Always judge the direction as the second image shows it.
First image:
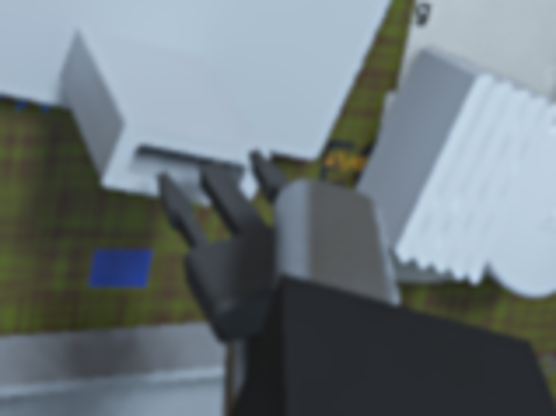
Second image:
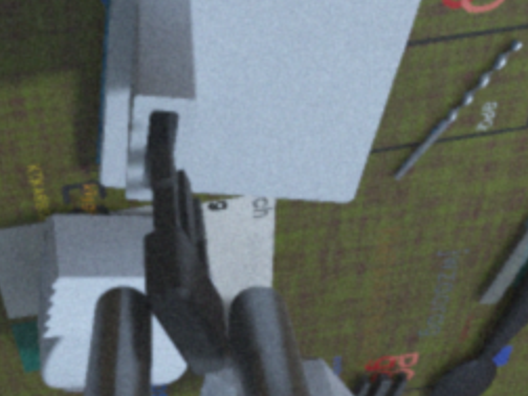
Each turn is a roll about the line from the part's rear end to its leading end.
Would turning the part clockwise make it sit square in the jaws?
yes
